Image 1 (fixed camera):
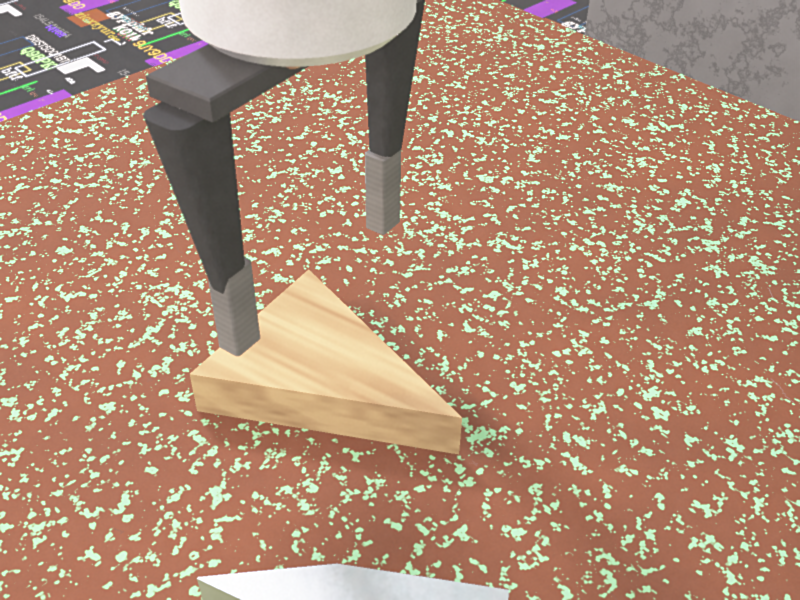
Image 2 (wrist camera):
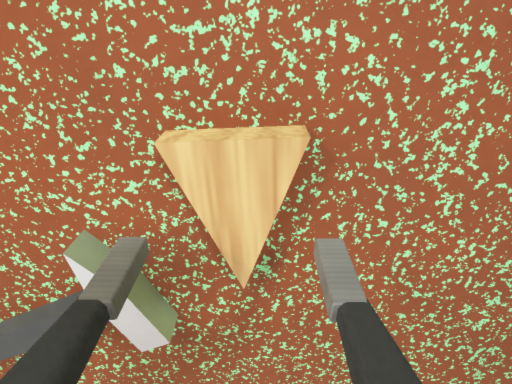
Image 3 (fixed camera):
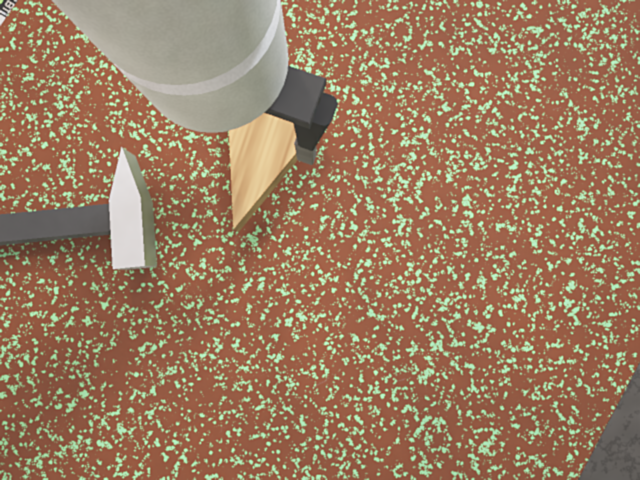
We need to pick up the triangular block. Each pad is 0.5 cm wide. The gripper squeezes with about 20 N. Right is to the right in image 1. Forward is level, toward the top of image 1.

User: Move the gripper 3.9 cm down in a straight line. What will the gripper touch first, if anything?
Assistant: Nothing
